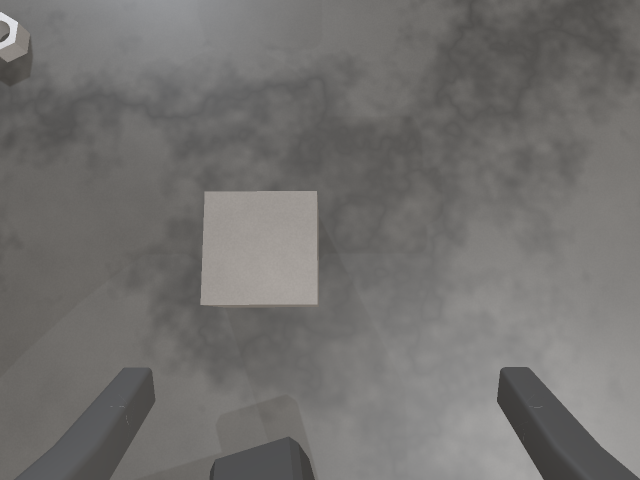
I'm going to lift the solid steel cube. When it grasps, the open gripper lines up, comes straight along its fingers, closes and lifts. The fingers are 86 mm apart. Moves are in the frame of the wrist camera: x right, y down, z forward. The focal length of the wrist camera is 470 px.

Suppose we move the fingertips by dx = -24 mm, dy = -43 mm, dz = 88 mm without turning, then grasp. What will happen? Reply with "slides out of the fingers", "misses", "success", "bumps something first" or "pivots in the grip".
success

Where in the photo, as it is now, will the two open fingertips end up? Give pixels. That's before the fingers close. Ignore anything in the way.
(170, 225) and (367, 224)
